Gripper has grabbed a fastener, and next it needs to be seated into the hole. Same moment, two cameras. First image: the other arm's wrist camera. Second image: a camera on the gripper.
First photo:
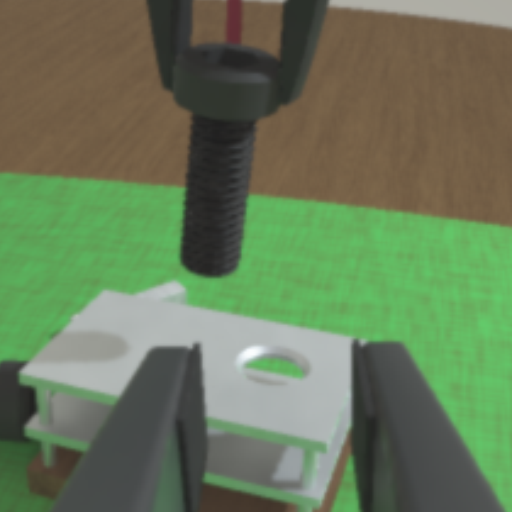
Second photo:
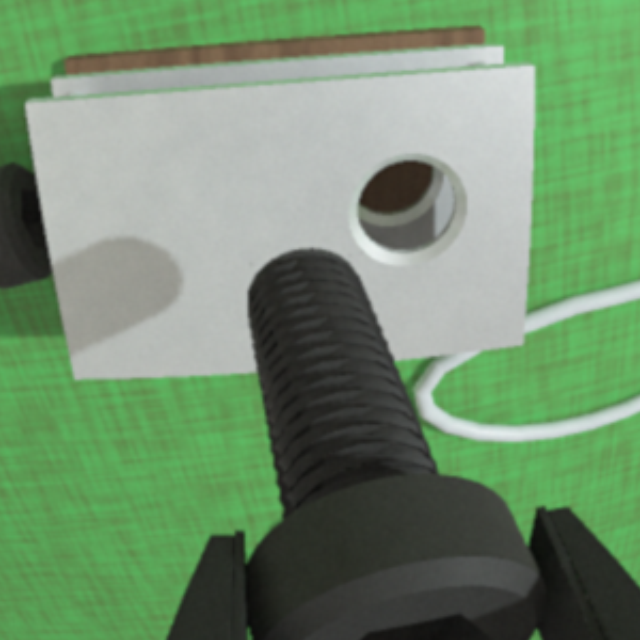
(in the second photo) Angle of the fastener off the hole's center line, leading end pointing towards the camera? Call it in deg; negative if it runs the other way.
8
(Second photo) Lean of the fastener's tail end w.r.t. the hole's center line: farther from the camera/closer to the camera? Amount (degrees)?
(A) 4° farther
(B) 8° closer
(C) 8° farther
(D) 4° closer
C
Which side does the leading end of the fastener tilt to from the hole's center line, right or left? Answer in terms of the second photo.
Left
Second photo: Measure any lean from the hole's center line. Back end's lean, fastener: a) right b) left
a
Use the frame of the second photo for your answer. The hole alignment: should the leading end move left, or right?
Right
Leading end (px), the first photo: (209, 262)
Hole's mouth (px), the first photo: (273, 364)
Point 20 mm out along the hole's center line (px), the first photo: (277, 311)
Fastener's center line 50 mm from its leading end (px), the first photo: (224, 119)
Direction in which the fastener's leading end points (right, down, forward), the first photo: [-0.11, 0.77, 0.63]
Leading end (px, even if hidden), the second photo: (303, 295)
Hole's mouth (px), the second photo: (408, 211)
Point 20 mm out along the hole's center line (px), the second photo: (428, 251)
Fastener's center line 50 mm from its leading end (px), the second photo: (370, 525)
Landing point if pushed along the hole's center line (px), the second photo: (294, 219)
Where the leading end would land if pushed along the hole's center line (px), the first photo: (206, 350)
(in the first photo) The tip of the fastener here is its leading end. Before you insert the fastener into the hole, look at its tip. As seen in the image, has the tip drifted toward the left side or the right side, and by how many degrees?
The left side, 3 degrees
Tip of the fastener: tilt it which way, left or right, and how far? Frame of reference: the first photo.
3° to the right
